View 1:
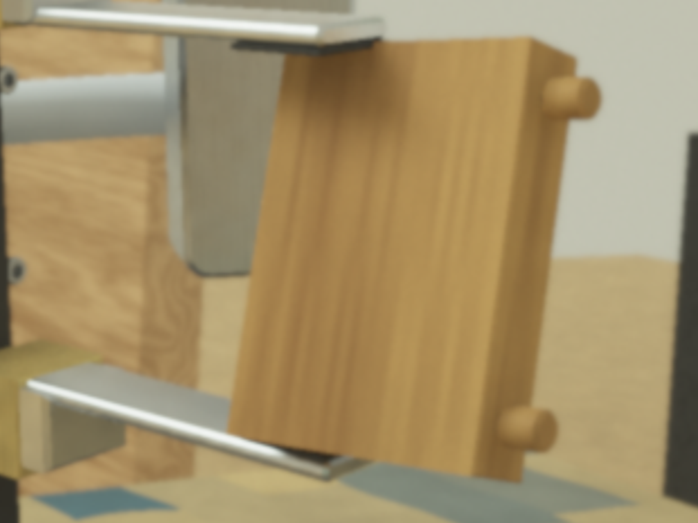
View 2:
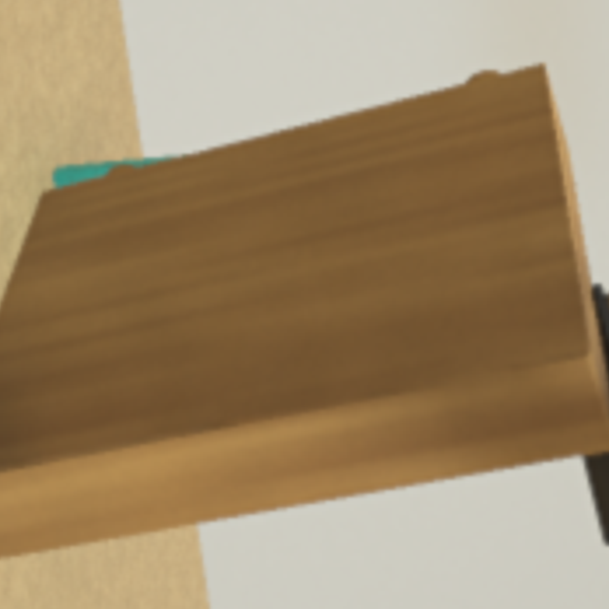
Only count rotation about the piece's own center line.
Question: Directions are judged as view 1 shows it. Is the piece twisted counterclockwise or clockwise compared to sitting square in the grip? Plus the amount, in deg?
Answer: 20 degrees clockwise

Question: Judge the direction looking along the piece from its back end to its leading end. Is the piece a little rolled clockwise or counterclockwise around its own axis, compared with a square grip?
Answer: Counterclockwise

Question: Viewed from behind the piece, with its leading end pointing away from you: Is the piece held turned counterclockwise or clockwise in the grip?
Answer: Counterclockwise

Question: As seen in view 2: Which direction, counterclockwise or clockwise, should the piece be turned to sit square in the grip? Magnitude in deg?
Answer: 20 degrees clockwise
